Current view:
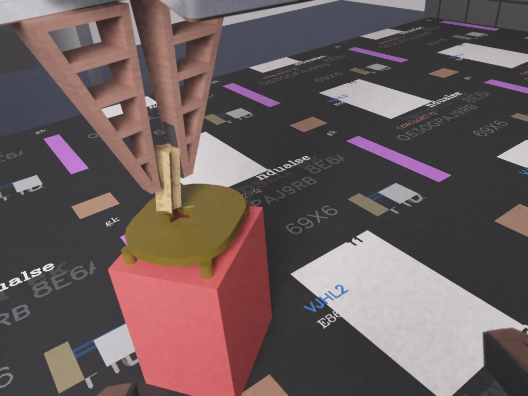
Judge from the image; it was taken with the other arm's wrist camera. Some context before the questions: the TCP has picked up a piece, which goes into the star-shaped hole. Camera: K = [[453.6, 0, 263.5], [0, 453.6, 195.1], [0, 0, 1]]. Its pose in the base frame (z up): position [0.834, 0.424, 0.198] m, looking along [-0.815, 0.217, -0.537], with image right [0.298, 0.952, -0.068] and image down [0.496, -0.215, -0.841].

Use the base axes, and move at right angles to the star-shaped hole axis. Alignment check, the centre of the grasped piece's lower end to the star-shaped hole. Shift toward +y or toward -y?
+y
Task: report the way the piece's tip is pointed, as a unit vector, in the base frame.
[0.00, -0.14, -0.99]
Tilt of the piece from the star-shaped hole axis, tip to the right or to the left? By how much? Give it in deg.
8° left
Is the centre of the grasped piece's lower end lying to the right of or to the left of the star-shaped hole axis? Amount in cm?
0.41 cm left
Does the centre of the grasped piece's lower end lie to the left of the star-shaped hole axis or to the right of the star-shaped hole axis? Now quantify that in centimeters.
0.41 cm left
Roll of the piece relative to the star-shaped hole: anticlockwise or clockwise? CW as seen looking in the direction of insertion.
Clockwise
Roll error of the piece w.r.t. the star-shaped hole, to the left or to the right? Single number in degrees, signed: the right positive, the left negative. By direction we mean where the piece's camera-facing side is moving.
-27
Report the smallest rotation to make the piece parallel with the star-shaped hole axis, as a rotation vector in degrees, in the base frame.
[8, 0, 0]
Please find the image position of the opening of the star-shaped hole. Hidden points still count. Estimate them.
(178, 212)
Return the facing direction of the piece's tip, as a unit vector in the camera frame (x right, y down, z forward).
[-0.07, 0.86, 0.51]
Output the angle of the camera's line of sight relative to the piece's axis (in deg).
58
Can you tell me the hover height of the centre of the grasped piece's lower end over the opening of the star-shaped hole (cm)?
0.38
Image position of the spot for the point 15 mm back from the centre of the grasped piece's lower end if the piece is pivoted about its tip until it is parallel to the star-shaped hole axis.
(161, 177)
